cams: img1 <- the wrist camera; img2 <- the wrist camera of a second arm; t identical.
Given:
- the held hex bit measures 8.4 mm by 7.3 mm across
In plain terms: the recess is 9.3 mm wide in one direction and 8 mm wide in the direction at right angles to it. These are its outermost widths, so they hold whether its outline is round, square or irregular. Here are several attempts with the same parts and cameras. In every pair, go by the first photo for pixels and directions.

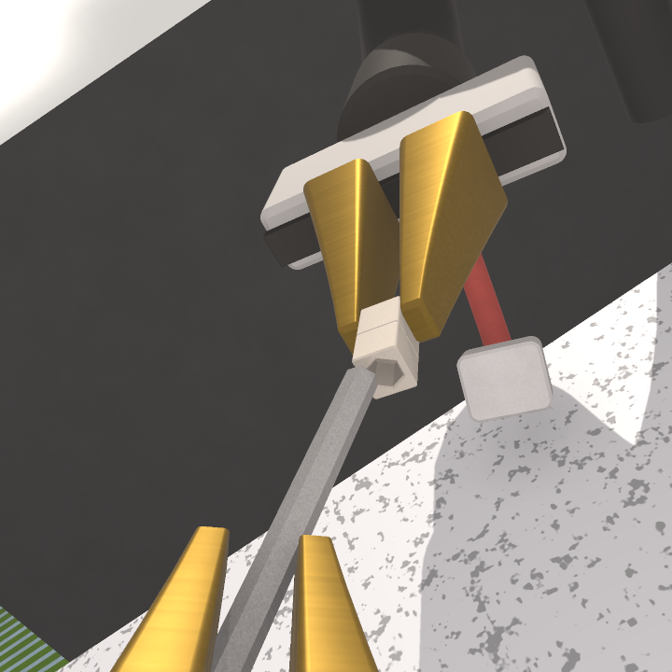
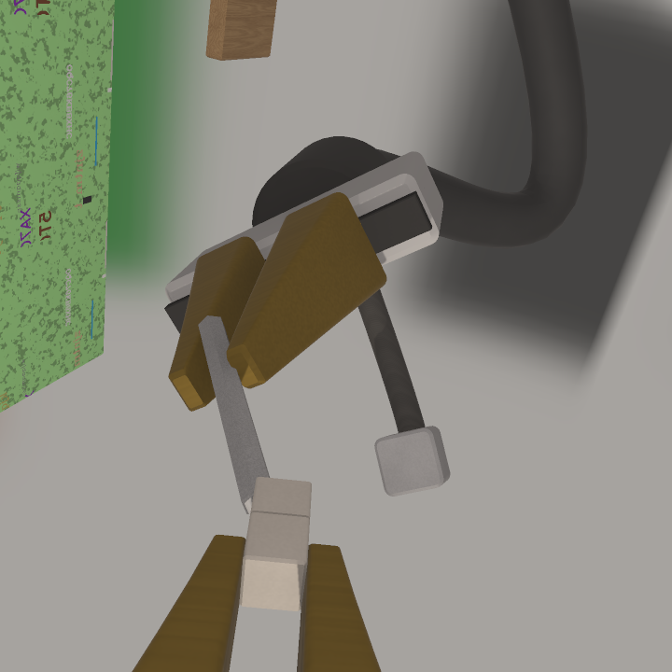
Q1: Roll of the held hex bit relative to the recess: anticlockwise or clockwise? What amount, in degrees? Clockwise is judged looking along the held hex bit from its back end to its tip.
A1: 21° clockwise

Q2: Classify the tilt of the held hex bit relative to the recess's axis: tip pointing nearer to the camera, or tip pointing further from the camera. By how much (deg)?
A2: 12° nearer
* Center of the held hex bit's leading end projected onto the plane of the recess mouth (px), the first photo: (363, 373)
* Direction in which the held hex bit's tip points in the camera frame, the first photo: [0.35, -0.67, 0.66]

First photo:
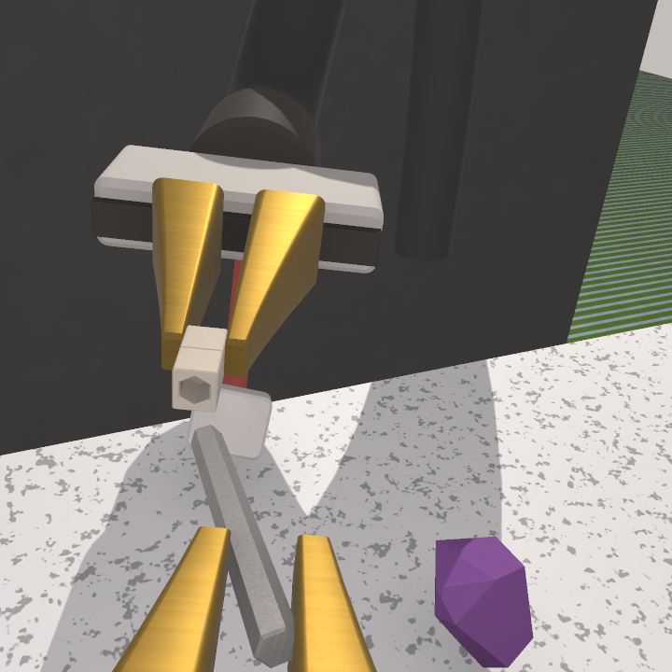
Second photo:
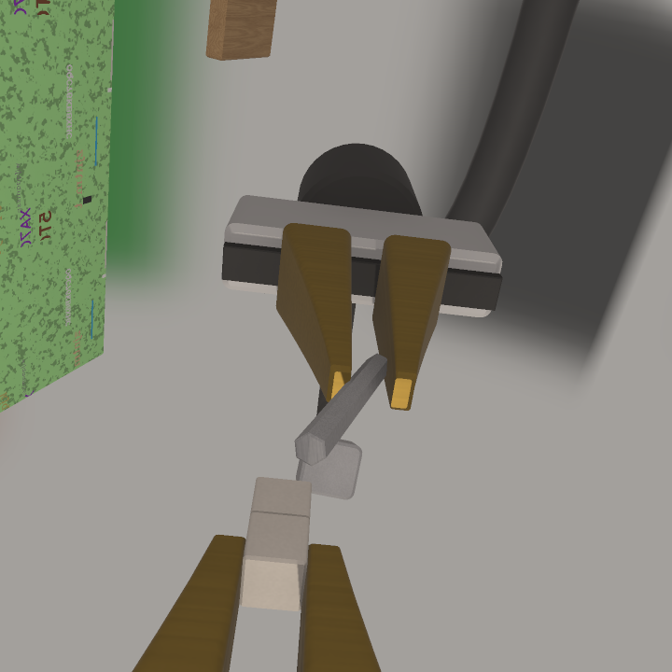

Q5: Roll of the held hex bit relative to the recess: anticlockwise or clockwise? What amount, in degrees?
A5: 14° clockwise

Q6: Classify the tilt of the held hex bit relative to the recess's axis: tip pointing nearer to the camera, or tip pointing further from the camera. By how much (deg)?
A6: 16° further
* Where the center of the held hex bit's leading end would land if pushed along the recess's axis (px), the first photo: (212, 411)
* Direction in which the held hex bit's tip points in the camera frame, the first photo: [-0.31, -0.32, 0.89]

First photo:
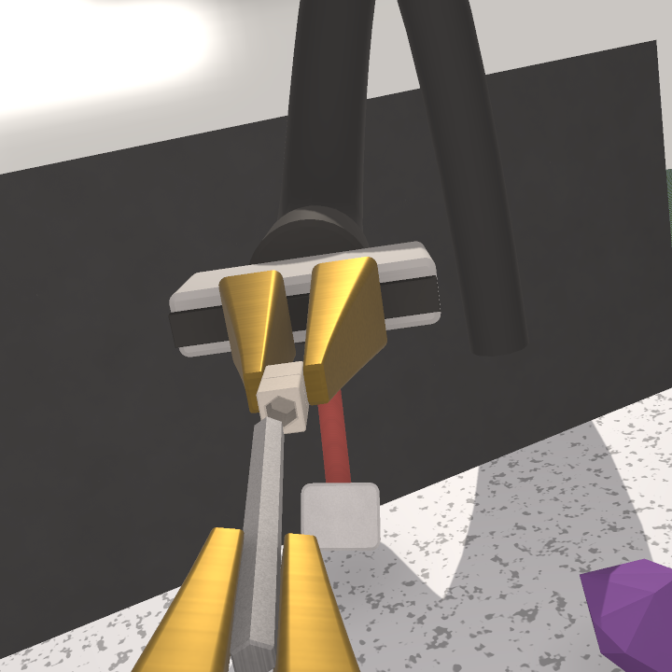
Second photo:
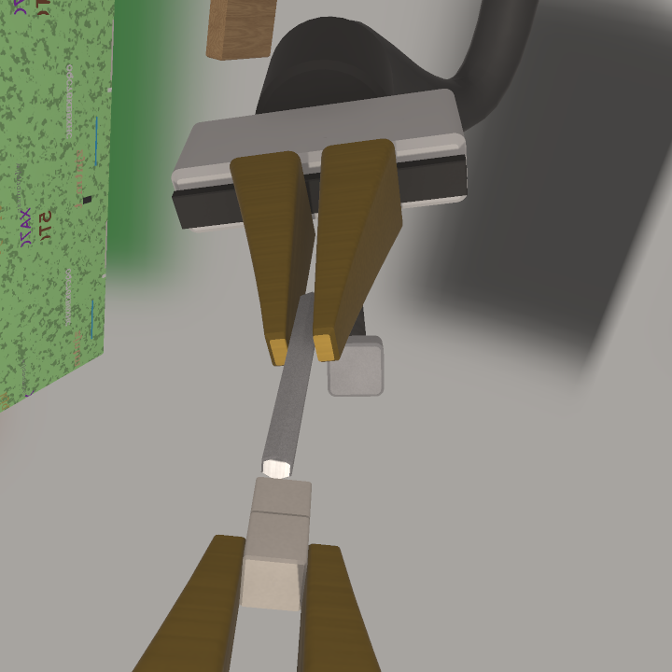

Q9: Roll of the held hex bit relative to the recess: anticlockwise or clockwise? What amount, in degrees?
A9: 1° clockwise

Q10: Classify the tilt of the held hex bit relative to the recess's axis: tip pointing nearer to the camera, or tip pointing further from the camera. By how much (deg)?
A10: 4° nearer
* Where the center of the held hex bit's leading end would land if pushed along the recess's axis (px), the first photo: (273, 412)
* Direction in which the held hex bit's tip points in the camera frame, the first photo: [-0.05, -0.37, 0.93]

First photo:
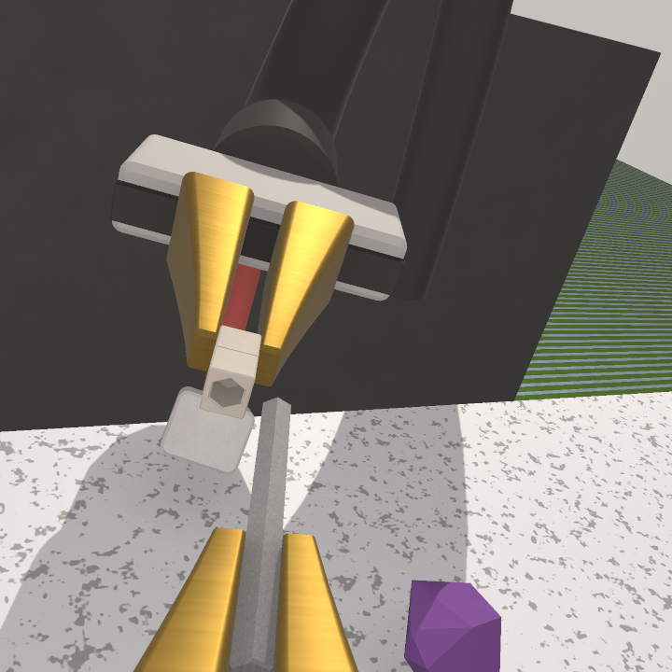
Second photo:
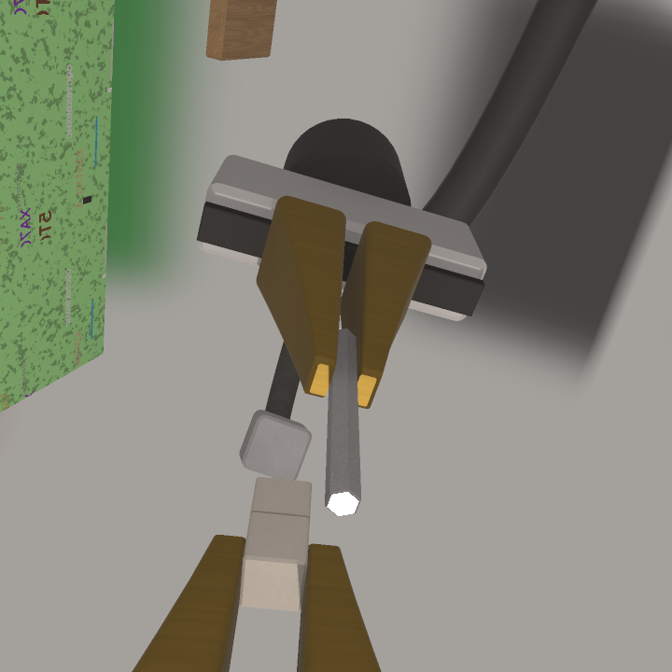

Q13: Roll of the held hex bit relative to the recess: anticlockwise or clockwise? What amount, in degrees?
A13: 10° anticlockwise

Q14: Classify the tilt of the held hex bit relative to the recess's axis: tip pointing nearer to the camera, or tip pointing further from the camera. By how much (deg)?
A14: 0°
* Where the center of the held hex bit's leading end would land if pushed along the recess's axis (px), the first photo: (276, 407)
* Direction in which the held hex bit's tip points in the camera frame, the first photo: [-0.02, -0.48, 0.88]
